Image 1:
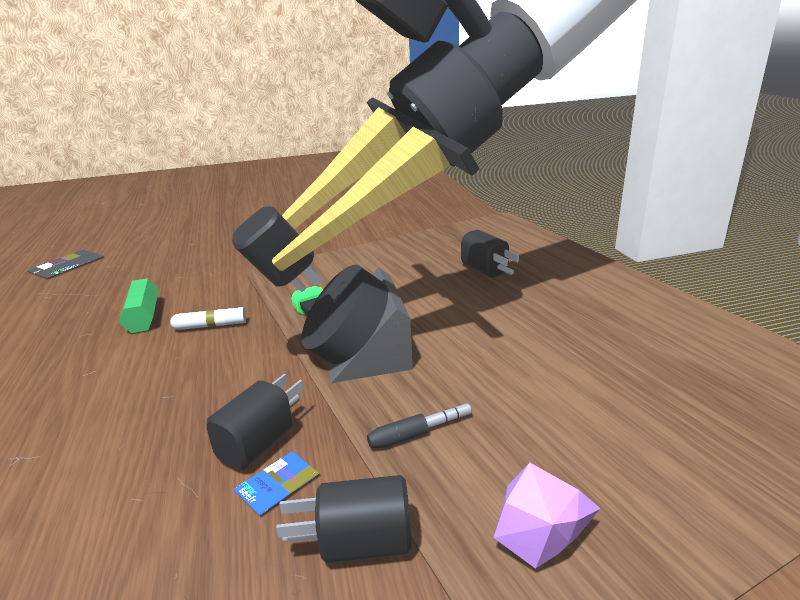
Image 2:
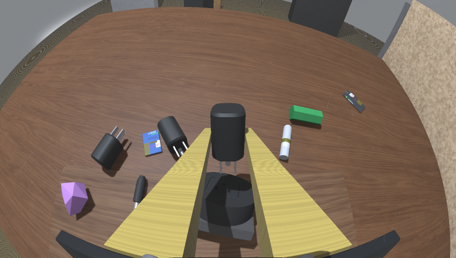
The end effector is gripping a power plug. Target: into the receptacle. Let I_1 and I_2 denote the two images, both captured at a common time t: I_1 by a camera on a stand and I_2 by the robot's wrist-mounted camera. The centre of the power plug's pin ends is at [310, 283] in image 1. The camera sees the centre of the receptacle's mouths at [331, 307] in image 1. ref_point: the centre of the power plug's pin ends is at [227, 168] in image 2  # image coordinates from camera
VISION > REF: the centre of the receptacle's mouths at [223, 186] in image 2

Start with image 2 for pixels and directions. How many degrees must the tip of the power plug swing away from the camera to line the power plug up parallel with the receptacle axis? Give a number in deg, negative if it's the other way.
-14
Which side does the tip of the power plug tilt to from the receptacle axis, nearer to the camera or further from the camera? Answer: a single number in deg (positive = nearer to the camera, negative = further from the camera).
-14
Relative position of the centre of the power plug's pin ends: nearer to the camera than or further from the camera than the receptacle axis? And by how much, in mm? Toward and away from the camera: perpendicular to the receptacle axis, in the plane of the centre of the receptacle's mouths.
nearer, 6 mm
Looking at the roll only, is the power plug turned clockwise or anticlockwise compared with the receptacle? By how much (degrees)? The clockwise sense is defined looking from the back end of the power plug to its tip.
anticlockwise, 7 deg
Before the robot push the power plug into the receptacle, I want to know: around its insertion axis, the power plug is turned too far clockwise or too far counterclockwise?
Too far counterclockwise
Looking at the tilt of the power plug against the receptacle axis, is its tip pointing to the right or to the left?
right
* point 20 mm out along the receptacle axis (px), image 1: [307, 291]
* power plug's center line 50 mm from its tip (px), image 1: [260, 232]
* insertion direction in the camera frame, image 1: [0.72, 0.52, 0.45]
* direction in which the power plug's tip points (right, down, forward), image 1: [0.49, 0.59, 0.64]
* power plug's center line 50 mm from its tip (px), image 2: [227, 116]
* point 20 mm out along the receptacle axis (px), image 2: [227, 168]
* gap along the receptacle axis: 22 mm
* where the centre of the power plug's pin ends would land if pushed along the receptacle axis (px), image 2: [223, 189]
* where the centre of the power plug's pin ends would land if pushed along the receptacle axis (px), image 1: [337, 301]
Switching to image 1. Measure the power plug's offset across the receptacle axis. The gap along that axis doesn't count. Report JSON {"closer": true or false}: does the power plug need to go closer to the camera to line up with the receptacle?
{"closer": false}
